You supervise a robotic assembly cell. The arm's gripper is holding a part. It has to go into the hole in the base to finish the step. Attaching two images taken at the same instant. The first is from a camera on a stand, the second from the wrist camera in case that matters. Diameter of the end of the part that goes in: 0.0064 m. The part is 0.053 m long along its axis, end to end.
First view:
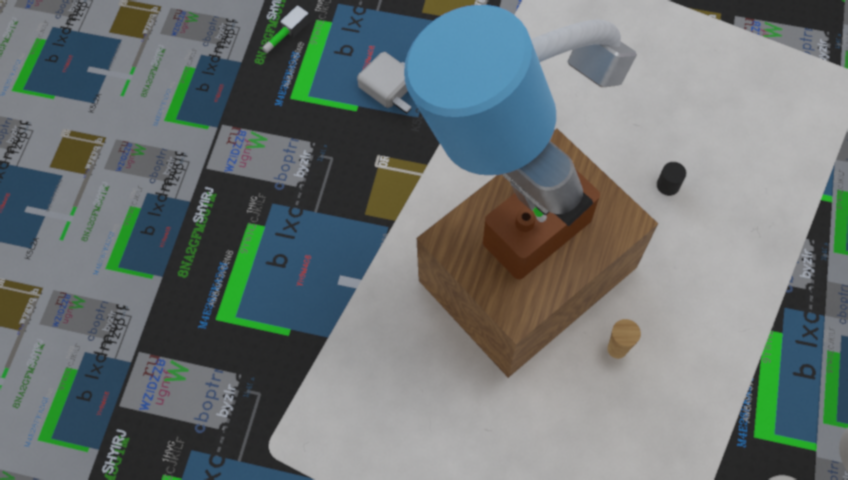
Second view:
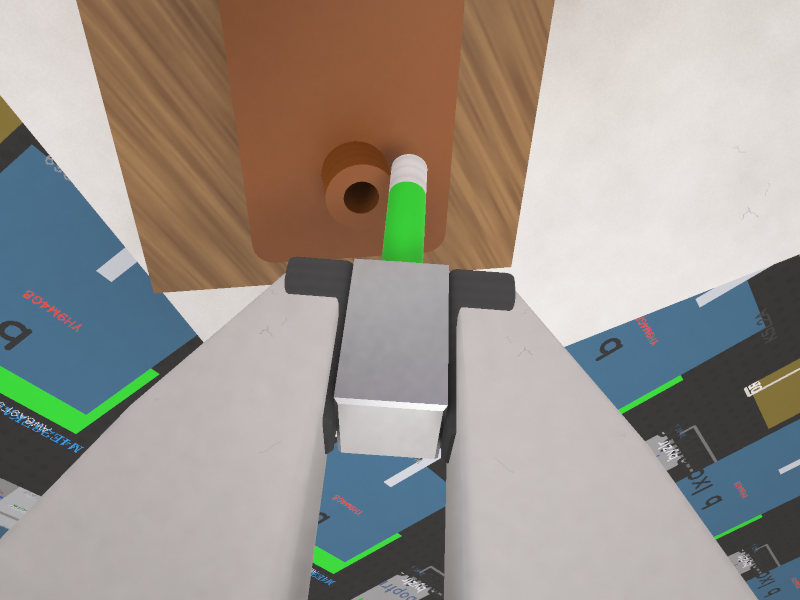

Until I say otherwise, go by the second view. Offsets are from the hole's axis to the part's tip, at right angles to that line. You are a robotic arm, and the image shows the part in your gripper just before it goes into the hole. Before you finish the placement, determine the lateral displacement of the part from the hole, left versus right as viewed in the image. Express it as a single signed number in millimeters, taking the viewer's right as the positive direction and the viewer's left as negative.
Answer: +10 mm
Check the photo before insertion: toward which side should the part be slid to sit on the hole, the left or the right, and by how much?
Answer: The left, 10 mm
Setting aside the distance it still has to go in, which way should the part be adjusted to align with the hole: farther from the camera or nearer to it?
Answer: Farther
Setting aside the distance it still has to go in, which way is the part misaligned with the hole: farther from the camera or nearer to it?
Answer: Nearer
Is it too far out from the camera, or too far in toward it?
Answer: Too far in toward the camera, 4 mm.
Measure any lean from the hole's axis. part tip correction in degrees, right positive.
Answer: -16
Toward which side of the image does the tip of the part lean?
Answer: Right
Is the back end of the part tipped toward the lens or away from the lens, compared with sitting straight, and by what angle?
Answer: Away from the lens, 9°
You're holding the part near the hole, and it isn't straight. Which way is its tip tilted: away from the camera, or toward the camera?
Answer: toward
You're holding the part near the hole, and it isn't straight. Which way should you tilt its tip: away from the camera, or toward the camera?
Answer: away
